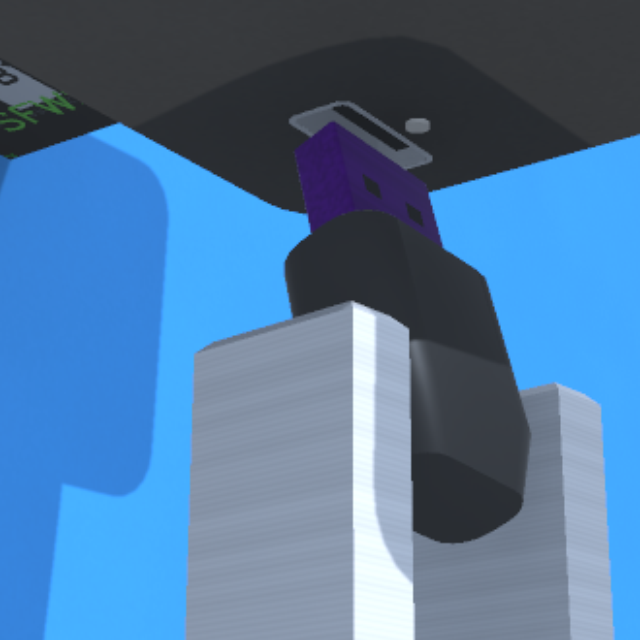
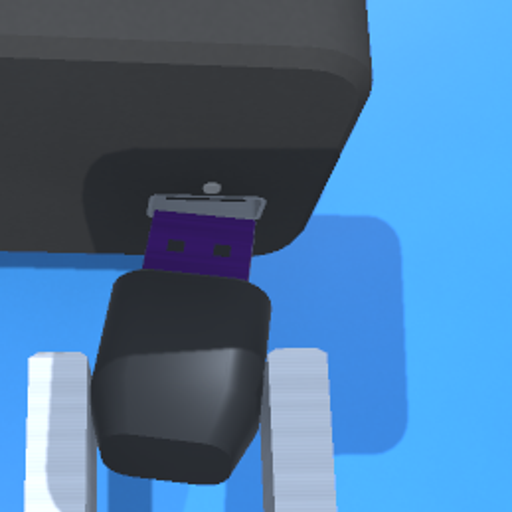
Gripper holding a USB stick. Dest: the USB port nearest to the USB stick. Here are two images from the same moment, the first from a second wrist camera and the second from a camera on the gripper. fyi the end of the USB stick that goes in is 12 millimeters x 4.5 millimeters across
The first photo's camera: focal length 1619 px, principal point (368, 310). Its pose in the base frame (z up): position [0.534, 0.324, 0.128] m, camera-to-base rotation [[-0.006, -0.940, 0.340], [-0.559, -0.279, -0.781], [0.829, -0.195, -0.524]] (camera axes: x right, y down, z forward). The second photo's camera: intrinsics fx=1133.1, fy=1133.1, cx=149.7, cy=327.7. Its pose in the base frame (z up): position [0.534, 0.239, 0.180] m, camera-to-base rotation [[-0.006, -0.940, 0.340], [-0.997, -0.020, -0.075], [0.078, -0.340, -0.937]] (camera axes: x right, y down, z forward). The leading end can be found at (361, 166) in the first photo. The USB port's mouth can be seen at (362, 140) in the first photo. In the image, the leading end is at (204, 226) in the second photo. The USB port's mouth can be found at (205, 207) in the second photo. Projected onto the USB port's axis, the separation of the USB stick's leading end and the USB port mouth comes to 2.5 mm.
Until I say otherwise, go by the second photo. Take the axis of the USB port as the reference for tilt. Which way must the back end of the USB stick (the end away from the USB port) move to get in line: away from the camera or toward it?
Away from the camera
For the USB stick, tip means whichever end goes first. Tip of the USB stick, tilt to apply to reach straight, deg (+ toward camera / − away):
20°
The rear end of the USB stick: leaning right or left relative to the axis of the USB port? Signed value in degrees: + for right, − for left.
-8
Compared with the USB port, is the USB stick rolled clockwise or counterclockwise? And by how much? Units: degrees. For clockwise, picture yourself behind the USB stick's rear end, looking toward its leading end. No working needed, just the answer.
counterclockwise, 6°
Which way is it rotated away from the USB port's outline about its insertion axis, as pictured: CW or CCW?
CCW
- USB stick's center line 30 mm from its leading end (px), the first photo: (432, 463)
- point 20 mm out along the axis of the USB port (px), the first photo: (364, 368)
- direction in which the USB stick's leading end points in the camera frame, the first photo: [-0.17, -0.76, 0.62]
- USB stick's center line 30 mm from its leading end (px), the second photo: (169, 434)
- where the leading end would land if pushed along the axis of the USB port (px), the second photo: (203, 207)
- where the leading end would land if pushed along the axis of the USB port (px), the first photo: (360, 138)
